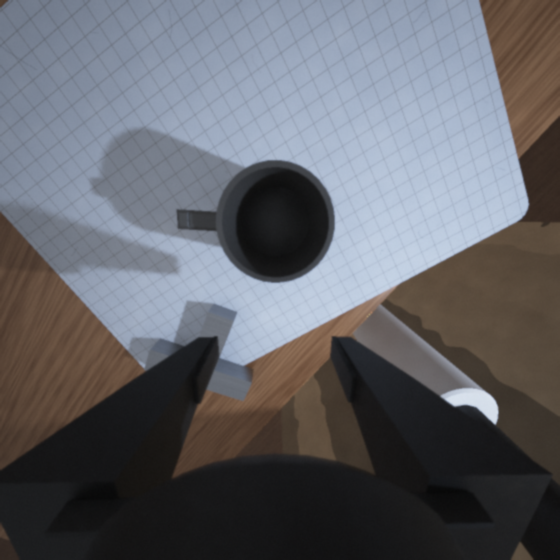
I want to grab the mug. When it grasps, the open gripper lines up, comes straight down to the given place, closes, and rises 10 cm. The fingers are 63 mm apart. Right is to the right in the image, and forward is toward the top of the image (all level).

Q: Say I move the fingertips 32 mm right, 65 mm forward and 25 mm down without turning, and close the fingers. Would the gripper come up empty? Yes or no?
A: No

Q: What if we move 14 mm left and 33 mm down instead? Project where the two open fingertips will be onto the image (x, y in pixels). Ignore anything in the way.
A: (210, 320) and (299, 320)

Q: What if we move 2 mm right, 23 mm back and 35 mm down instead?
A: (236, 346) and (319, 346)

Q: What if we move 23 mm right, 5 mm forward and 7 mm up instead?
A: (259, 344) and (377, 344)

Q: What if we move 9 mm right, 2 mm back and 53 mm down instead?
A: (246, 310) and (325, 310)
